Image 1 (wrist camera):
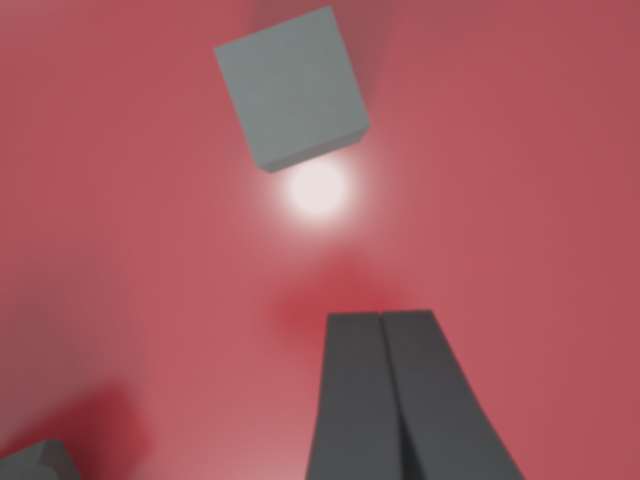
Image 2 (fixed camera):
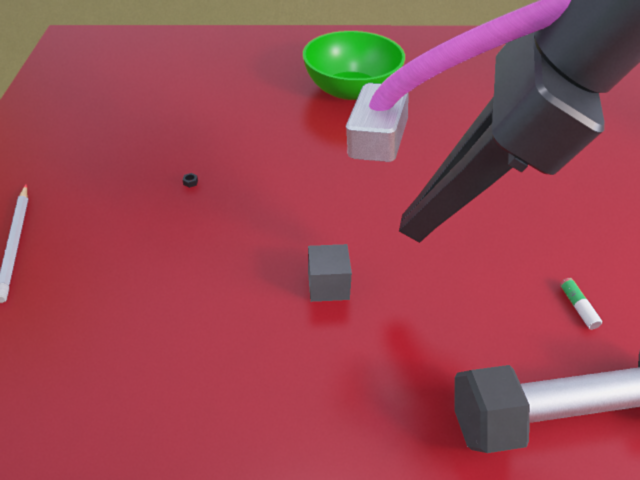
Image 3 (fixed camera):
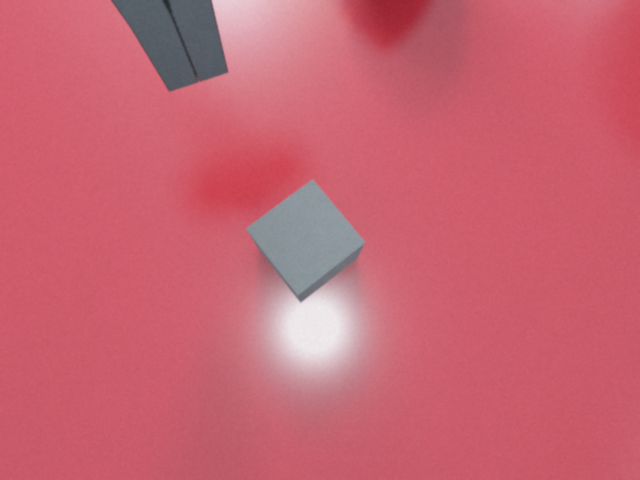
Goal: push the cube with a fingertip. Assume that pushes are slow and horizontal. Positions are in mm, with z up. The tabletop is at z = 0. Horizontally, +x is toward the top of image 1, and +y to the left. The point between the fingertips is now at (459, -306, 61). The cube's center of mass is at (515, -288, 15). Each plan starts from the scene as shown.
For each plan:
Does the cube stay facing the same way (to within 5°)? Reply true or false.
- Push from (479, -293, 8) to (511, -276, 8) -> false
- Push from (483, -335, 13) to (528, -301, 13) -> false
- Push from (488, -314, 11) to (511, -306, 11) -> false
